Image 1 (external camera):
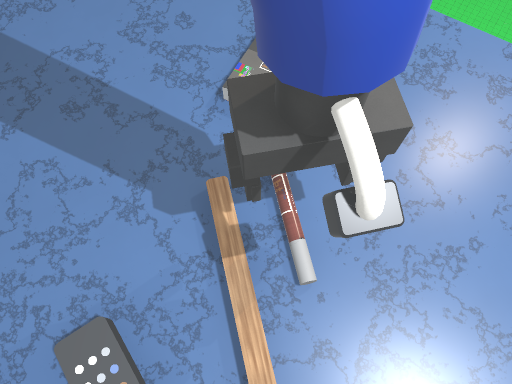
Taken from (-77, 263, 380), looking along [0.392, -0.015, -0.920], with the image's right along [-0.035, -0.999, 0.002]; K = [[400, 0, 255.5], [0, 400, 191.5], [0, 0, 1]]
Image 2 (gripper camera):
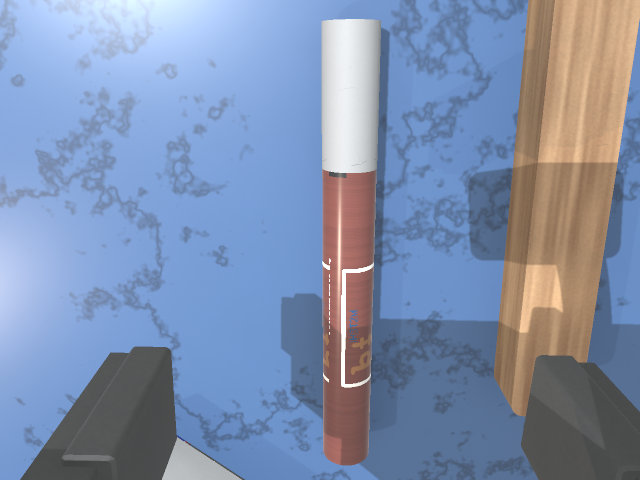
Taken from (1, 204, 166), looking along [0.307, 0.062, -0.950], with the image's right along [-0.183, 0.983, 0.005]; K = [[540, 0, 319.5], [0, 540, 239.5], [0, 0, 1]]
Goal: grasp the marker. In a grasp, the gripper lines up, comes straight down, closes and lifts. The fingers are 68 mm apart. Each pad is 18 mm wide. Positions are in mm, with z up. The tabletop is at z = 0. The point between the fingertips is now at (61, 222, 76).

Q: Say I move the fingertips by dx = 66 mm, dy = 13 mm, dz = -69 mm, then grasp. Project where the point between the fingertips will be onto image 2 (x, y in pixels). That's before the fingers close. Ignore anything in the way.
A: (337, 446)

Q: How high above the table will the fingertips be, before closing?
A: 8 mm

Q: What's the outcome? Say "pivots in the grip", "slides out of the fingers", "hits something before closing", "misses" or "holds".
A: holds

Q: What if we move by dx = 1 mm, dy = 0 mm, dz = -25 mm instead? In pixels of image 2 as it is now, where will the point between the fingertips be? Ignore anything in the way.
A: (344, 339)

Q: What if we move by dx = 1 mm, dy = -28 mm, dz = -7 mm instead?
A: (213, 360)
